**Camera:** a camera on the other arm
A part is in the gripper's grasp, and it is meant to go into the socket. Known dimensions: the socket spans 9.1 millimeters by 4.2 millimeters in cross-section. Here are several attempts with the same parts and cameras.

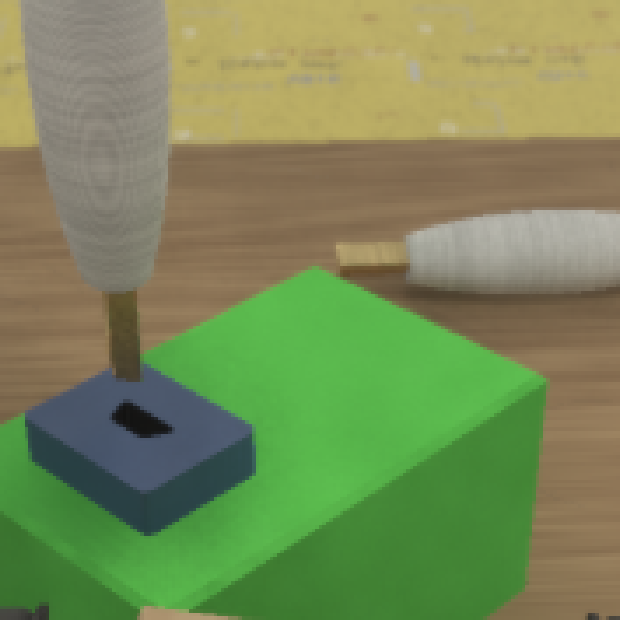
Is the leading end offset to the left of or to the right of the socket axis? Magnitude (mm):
left, 1.0 mm
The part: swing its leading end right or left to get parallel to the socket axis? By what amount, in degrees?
0°
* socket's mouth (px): (138, 421)
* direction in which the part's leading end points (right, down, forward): [-0.01, 0.77, 0.64]

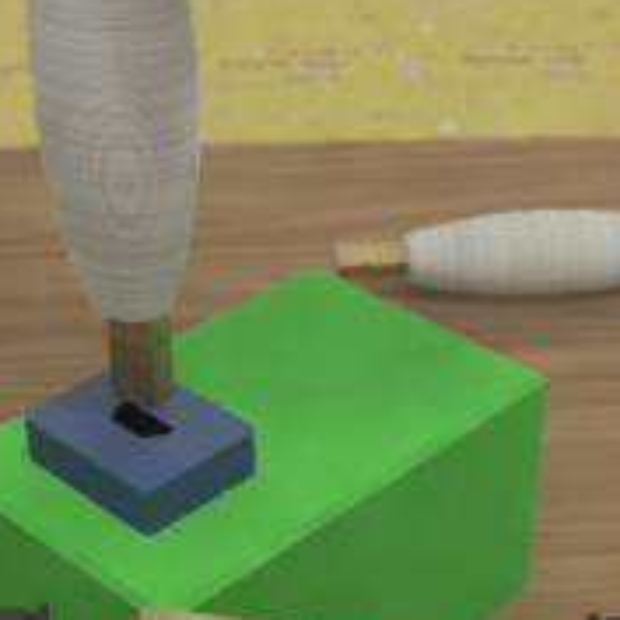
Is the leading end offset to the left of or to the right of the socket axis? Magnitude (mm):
right, 0.3 mm
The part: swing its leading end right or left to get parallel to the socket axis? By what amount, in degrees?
right, 1°
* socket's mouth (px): (138, 421)
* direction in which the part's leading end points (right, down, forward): [-0.01, 0.77, 0.63]

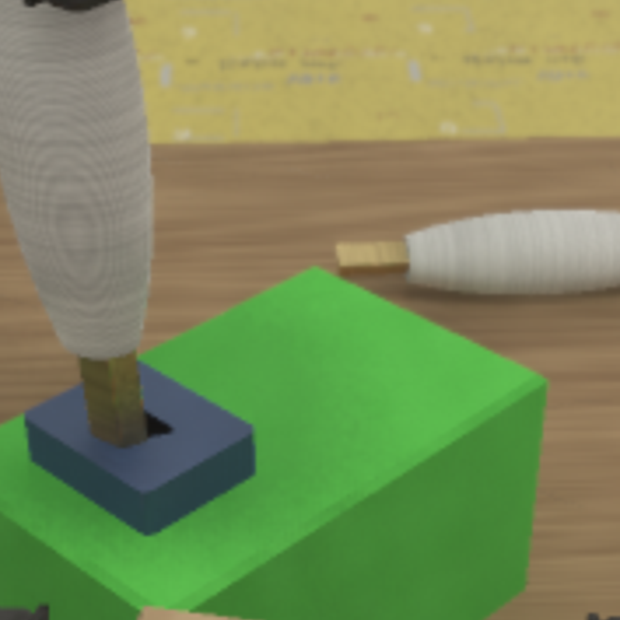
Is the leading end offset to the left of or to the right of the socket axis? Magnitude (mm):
left, 2.8 mm
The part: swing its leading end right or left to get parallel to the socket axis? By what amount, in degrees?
left, 2°
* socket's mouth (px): (138, 421)
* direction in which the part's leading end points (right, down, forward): [0.05, 0.81, 0.59]

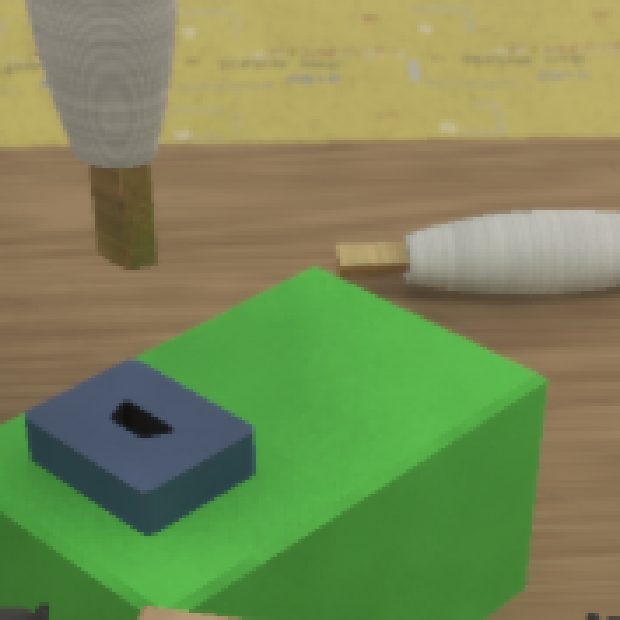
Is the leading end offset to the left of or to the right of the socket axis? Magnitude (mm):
0.0 mm
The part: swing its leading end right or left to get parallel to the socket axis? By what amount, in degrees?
0°
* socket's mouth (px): (138, 421)
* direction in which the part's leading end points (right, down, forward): [0.00, 0.77, 0.63]

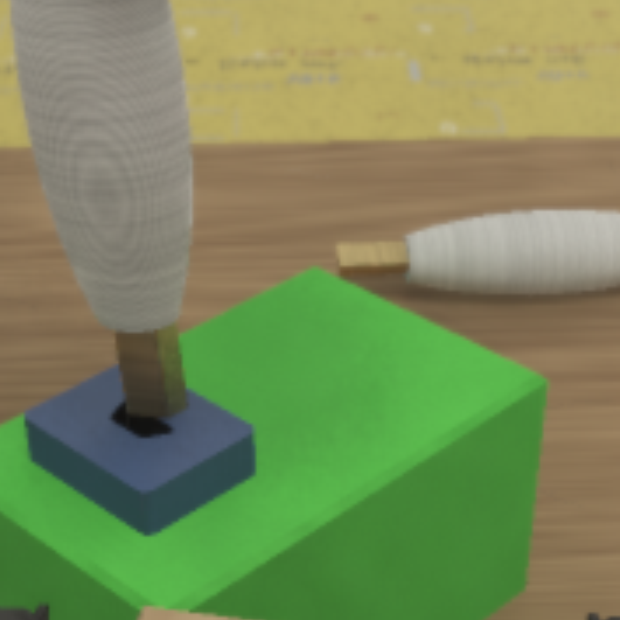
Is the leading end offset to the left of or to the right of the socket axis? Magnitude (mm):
right, 1.8 mm
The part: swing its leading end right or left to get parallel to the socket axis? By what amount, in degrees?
left, 4°
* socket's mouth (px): (138, 421)
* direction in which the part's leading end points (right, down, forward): [0.07, 0.80, 0.59]

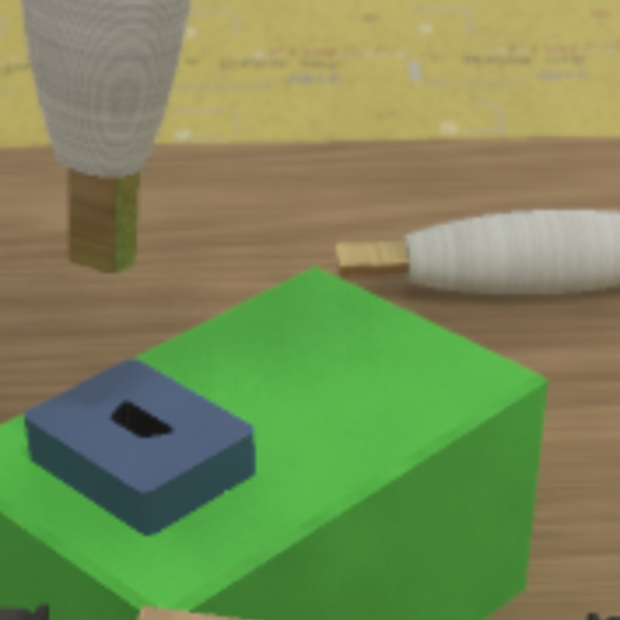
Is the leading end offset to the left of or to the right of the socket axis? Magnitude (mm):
left, 3.0 mm
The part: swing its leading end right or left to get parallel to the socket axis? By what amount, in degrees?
right, 7°
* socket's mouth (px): (138, 421)
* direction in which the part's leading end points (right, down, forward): [-0.12, 0.75, 0.66]

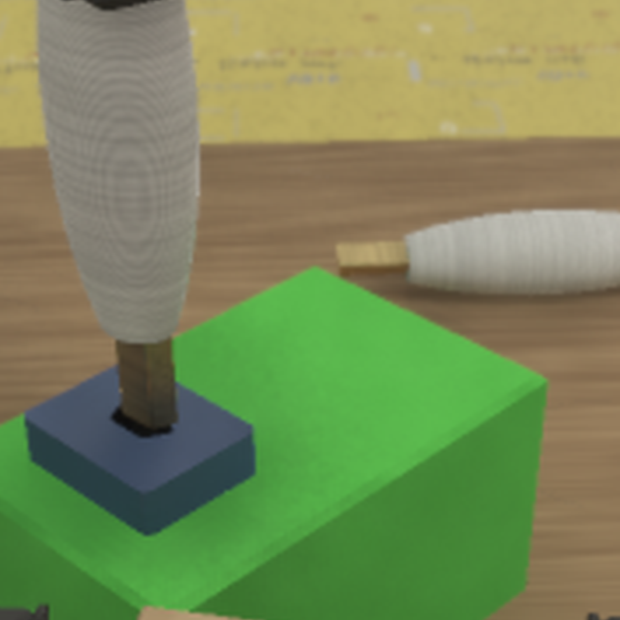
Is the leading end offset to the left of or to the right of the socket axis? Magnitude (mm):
right, 1.0 mm
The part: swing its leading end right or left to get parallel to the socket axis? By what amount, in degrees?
0°
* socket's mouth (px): (138, 421)
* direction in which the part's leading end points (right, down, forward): [0.00, 0.77, 0.63]
